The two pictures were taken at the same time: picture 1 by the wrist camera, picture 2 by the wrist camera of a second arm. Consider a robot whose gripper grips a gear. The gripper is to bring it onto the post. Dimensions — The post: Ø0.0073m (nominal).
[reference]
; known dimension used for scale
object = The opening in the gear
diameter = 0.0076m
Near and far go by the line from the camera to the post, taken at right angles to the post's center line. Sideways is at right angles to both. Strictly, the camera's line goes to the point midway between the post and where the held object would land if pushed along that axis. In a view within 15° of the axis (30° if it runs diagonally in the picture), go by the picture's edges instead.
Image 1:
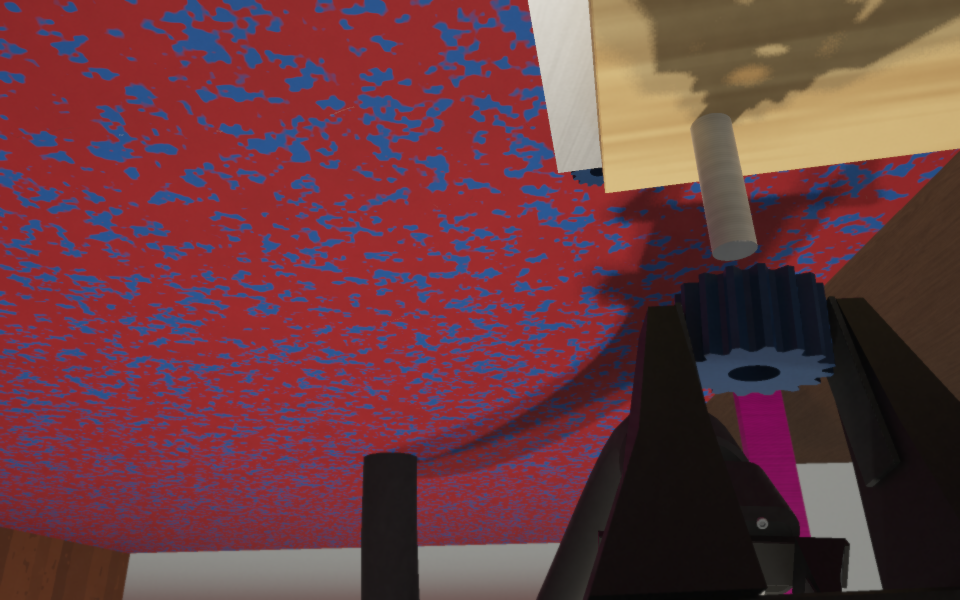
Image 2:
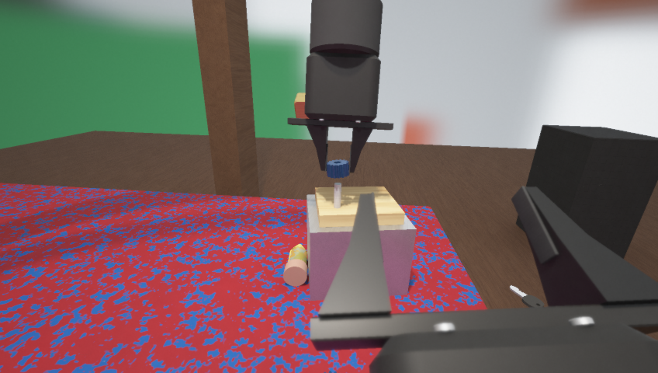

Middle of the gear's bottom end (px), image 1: [746, 295]
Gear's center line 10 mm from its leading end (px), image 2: [337, 165]
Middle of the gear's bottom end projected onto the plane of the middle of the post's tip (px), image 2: [338, 183]
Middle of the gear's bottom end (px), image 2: [338, 175]
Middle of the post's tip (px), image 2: [337, 183]
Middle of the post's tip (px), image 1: [734, 250]
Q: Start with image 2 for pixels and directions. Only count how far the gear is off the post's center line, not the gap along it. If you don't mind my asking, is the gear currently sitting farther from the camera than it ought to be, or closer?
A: farther
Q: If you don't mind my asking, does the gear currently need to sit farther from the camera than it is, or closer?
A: closer
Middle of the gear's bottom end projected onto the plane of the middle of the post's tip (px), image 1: [737, 247]
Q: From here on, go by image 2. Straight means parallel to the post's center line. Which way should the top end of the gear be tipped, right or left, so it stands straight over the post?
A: It should be tipped right.
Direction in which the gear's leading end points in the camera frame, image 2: [0.07, 0.94, 0.34]
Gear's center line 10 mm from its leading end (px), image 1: [752, 354]
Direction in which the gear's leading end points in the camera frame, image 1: [0.07, -0.91, 0.42]
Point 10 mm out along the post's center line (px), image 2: [338, 174]
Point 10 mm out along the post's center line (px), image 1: [745, 304]
